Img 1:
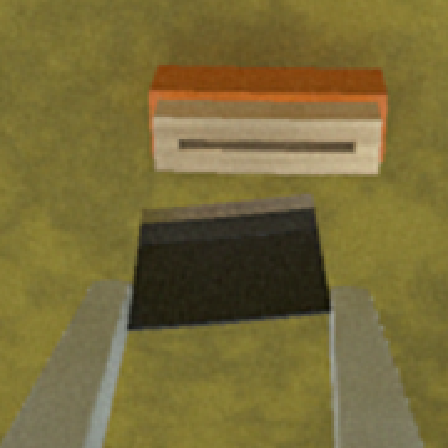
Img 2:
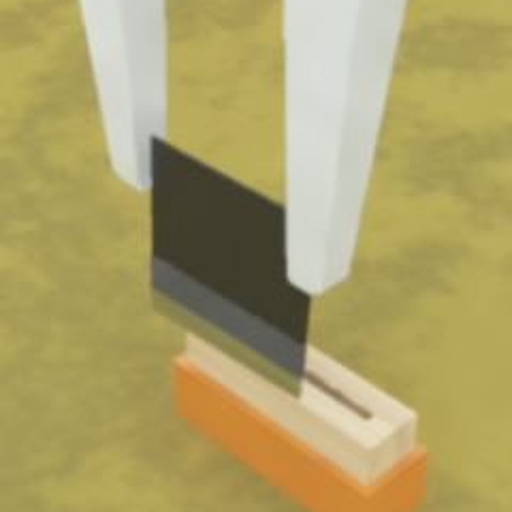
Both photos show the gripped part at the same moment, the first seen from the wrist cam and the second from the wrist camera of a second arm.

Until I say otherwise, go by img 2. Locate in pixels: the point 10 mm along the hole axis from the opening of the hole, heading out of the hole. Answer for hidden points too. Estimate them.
(298, 313)
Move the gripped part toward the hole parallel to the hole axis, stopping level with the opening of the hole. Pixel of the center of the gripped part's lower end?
(224, 374)
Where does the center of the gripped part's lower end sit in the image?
(224, 351)
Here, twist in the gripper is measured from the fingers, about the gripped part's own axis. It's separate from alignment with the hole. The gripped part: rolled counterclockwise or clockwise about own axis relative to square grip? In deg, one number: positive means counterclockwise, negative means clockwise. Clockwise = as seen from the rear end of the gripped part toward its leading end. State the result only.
6
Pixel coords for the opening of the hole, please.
(296, 368)
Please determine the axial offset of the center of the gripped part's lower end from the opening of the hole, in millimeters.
4 mm
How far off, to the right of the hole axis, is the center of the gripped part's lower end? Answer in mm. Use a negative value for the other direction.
-10
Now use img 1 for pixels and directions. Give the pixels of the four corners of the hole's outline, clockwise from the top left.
(178, 140), (355, 143), (354, 152), (179, 149)
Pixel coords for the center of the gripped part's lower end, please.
(227, 204)
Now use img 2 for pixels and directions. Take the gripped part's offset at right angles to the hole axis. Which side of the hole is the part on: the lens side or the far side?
the lens side
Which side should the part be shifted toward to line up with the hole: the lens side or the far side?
the far side
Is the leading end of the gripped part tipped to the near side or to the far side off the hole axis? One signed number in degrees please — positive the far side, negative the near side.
3
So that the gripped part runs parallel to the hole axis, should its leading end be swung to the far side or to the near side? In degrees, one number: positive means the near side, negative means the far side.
3
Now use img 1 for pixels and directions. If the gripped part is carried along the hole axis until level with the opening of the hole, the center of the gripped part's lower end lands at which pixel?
(228, 190)
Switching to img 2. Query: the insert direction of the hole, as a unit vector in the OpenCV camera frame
[0.01, 0.78, 0.62]
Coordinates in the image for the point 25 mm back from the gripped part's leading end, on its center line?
(230, 207)
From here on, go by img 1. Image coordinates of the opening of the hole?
(266, 147)
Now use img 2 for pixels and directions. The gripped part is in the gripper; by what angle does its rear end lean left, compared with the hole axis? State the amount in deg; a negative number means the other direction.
-3
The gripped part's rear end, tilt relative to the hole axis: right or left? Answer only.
right
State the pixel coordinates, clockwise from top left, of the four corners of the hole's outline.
(224, 325), (232, 320), (375, 413), (366, 420)
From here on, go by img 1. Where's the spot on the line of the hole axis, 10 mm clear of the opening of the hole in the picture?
(264, 178)
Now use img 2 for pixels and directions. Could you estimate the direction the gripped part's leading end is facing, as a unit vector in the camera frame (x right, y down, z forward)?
[-0.04, 0.75, 0.66]
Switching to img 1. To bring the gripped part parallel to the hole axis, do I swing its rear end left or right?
left
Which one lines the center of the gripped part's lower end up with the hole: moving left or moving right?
right
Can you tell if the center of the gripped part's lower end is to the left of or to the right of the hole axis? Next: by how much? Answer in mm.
left, 5 mm
